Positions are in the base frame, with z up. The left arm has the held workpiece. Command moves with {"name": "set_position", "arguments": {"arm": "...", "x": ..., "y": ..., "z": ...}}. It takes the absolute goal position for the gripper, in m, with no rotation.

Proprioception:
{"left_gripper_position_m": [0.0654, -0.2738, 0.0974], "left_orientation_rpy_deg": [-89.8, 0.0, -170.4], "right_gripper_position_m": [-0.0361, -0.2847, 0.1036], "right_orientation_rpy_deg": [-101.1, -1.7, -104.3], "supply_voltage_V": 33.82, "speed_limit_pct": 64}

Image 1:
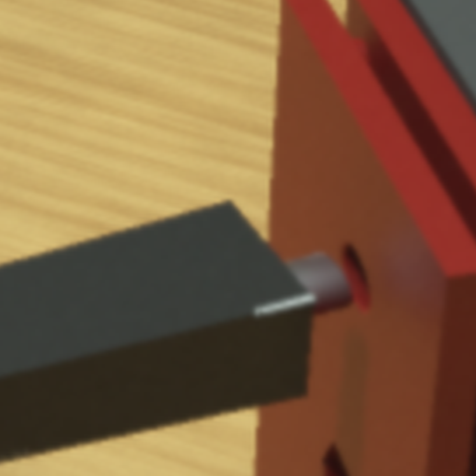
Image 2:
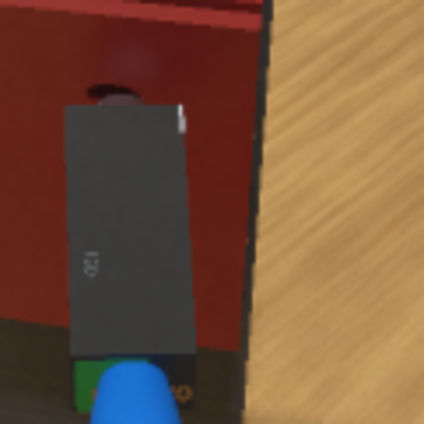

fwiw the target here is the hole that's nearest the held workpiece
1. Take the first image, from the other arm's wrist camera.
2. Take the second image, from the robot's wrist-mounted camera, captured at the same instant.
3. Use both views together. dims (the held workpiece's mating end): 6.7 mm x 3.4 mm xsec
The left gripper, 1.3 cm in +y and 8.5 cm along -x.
{"name": "set_position", "arguments": {"arm": "left", "x": -0.0196, "y": -0.2608, "z": 0.0974}}

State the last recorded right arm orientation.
[-101.1, -1.7, -104.3]
